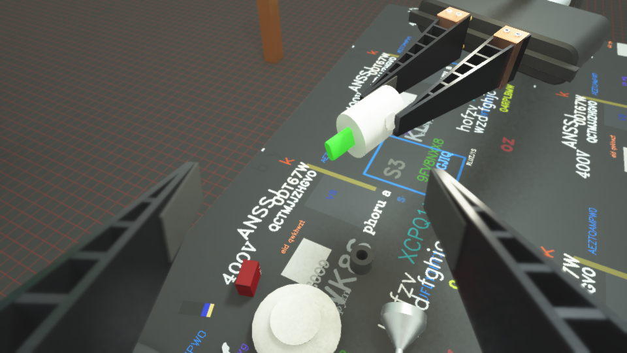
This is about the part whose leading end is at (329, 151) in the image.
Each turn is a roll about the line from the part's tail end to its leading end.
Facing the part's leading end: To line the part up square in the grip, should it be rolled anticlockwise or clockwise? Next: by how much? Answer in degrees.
clockwise, 19°
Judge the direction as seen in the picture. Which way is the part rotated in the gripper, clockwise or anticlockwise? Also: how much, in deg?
anticlockwise, 19°
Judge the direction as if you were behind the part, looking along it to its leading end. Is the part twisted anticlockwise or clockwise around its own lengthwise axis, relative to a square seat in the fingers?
clockwise
